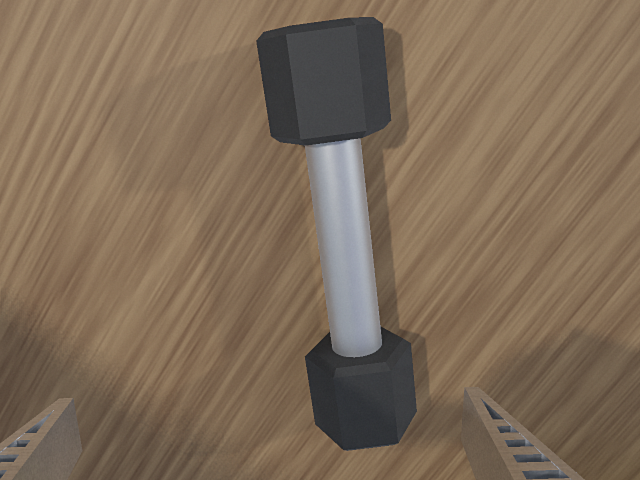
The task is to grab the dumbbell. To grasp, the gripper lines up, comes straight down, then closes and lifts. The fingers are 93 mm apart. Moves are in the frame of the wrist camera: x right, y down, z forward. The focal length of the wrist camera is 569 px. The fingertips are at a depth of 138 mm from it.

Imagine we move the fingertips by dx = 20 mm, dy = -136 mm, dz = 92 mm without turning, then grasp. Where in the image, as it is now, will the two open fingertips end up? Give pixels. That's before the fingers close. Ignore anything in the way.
[224, 13] and [454, 9]

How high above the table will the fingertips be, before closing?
19 mm

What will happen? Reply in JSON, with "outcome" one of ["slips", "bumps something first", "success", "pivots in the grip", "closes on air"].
{"outcome": "slips"}

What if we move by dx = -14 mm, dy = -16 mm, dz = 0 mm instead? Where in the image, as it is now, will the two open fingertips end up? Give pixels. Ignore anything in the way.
[18, 356] and [403, 346]

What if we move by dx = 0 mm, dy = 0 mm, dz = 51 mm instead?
[143, 374] and [424, 367]
